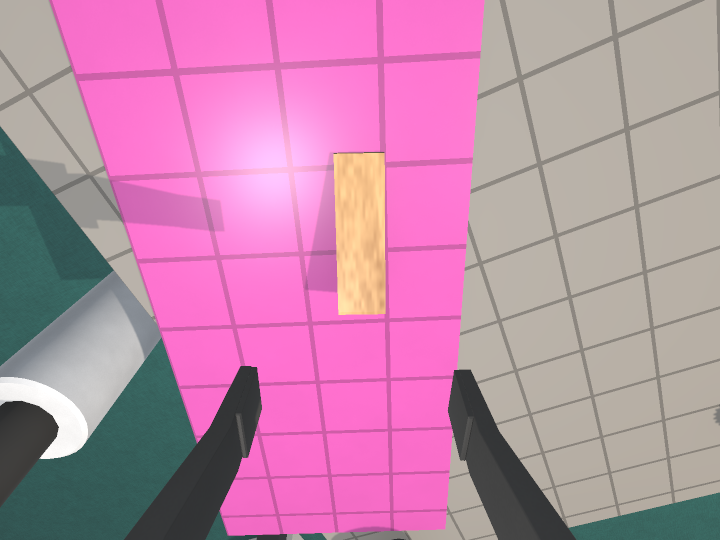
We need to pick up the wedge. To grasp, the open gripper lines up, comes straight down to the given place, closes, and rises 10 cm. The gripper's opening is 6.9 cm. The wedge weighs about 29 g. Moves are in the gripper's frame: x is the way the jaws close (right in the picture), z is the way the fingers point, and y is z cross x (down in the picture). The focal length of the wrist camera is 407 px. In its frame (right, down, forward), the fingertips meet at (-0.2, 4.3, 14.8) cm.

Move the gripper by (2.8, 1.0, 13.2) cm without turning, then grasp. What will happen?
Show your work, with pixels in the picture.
Open fingertips: (348, 257) and (452, 259)
Their height above the table: 0.9 cm
Way in: a finger hits the wedge at (344, 280).
Answer: A finger hits the wedge on the way in.

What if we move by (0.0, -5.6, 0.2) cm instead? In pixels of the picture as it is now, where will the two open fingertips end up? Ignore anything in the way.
(244, 242) and (471, 246)

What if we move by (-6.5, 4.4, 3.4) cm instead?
(150, 404) and (292, 406)

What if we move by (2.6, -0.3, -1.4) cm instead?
(328, 411) and (538, 414)

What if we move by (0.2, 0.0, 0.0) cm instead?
(266, 387) and (457, 390)
